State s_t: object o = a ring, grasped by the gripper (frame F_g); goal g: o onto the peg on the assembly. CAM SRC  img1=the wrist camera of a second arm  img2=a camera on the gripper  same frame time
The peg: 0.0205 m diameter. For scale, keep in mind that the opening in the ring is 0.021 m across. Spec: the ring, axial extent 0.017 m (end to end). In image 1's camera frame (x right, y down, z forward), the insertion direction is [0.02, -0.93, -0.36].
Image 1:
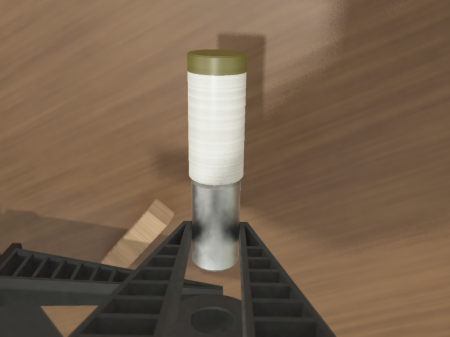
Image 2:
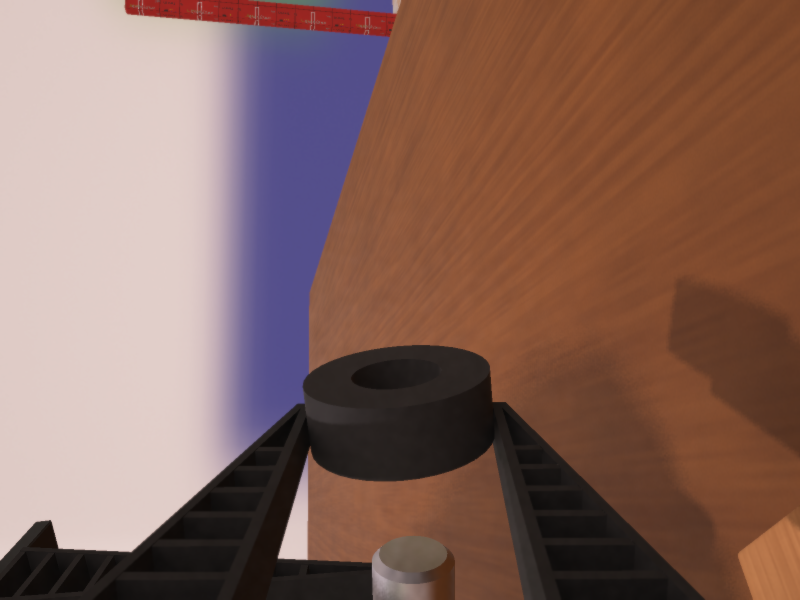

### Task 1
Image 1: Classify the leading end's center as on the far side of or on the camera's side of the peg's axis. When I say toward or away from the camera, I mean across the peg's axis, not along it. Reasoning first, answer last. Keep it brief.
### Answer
Image 1: leading end at [212, 319], peg at [215, 260]
Image 2: leading end at [402, 439], peg at [413, 553]
Let g be the gap along the axis, d the offset away from image 1's camera, and s the offset to the right in image 1
s ≈ -1.2 mm
In image 1 it looks 26.9 mm out along the axis: 0.84 g - 0.54 d = 26.9
In image 2 it looks -2.0 mm across the axis (right is positive): 1.0 d + 0.05 s = -2.0
Solving: g = 30.8 mm, d = -1.9 mm
Final answer: camera's side
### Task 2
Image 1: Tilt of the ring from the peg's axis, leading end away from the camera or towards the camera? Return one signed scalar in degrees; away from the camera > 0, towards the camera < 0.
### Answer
4
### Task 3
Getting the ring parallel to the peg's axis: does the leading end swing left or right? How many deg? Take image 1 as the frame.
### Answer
0°
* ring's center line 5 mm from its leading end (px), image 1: [212, 328]
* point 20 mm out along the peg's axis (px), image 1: [215, 298]
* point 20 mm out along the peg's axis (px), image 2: [412, 478]
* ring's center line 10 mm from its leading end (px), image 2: [398, 400]
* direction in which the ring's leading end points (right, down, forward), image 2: [0.09, 0.97, 0.23]
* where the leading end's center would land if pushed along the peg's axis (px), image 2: [404, 555]
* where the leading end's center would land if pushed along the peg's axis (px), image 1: [212, 263]
